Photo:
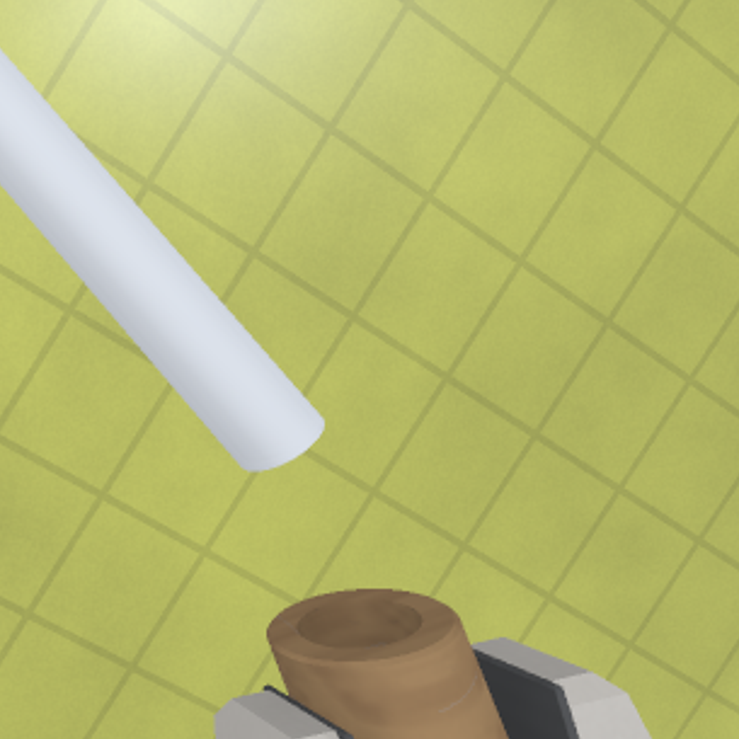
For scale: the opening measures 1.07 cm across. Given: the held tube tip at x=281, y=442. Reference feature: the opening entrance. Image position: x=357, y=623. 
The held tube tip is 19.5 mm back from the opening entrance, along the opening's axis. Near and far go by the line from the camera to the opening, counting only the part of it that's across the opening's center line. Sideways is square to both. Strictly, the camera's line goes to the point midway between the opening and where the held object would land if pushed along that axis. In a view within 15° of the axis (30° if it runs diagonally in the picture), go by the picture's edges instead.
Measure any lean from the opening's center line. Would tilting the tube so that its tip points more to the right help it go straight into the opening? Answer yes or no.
no
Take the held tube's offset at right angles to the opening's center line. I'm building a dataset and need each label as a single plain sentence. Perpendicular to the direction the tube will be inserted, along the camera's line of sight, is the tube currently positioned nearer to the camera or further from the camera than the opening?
It is positioned nearer to the camera.
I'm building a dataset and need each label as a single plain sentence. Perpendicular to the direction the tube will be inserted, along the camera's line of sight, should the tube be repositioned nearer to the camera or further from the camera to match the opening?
It should be repositioned further from the camera.
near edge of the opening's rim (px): x=367, y=647
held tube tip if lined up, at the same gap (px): x=281, y=428
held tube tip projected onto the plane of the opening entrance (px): x=359, y=644
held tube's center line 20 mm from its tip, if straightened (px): x=204, y=244
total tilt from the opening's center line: 20°
